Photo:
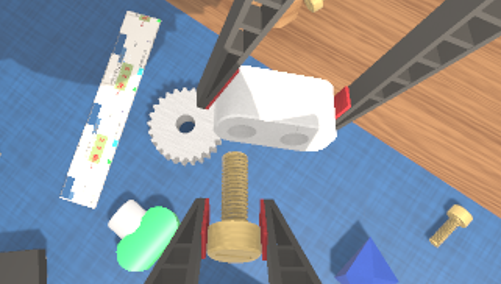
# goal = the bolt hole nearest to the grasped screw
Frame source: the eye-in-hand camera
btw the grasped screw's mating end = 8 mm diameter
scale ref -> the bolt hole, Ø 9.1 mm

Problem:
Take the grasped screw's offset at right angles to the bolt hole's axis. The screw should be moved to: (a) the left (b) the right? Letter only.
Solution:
b
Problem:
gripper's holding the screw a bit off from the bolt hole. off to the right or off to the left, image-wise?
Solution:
to the left
